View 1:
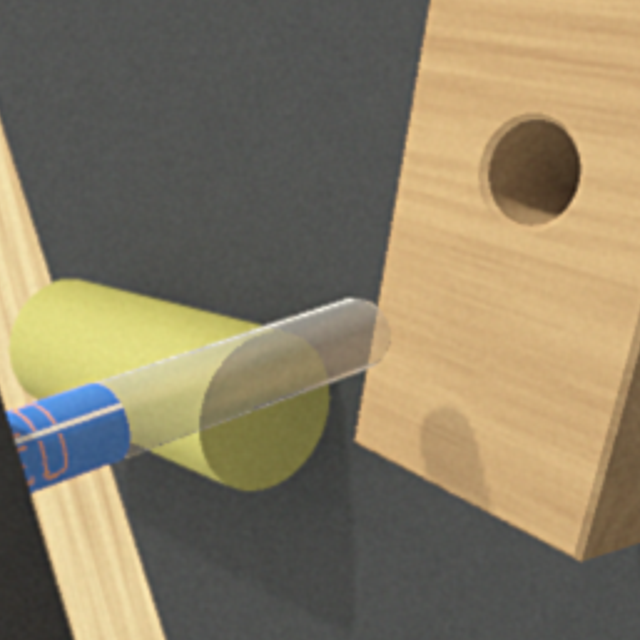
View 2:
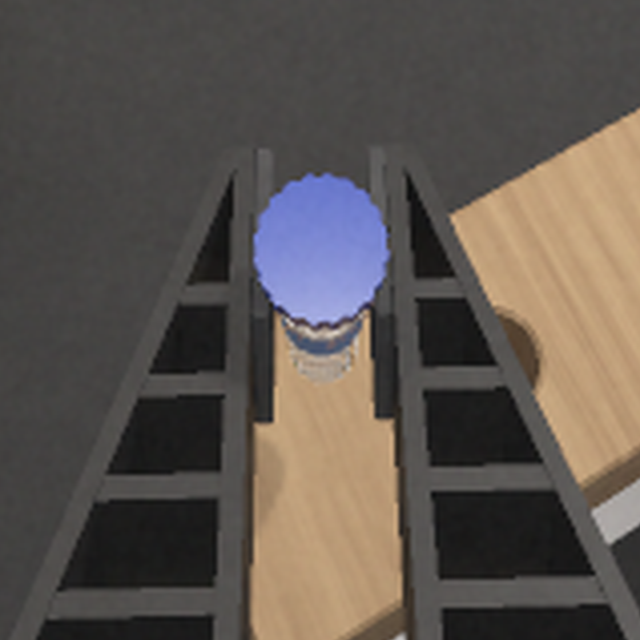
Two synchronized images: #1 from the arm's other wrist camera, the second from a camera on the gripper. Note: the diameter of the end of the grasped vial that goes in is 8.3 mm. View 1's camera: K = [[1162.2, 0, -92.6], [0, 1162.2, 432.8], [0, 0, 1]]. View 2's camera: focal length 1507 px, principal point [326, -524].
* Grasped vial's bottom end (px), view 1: [363, 331]
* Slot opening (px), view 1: [528, 173]
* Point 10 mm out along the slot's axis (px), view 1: [458, 183]
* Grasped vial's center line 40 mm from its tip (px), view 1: [91, 427]
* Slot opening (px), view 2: [495, 361]
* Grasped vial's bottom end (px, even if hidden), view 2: [322, 344]
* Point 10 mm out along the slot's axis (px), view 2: [502, 341]
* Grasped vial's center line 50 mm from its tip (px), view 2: [321, 292]
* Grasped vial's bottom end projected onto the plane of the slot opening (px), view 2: [322, 363]
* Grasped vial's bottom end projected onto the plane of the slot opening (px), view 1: [424, 320]

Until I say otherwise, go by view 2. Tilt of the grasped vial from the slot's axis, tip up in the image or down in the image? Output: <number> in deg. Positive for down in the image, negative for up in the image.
-7

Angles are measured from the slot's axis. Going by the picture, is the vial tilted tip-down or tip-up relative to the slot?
tip-up

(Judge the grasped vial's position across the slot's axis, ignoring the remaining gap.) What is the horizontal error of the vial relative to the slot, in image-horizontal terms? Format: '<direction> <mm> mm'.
left 21 mm

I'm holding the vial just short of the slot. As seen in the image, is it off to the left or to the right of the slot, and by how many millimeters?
To the left, 21 mm

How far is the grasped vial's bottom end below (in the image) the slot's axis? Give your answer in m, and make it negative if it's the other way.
0.000
